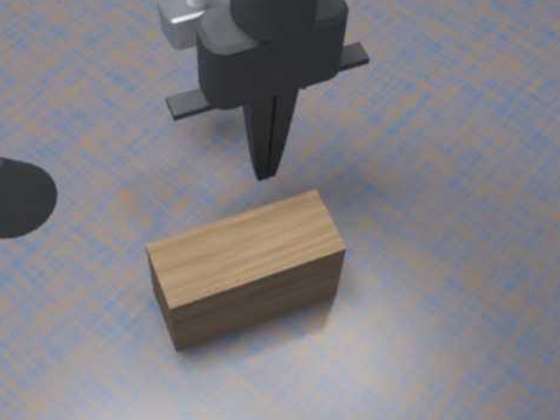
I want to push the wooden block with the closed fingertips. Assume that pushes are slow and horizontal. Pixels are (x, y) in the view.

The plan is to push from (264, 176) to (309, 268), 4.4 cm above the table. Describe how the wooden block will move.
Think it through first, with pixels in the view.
In the view, it goes mostly down.
The center of mass is at (245, 271). Projected to the push's height, it's at (245, 265).
The push's line passes right of the center of mass.
Pushing down, right of the center of mass, turns it clockwise.
Answer: It slides, and turns clockwise by about 35° (seen from above).
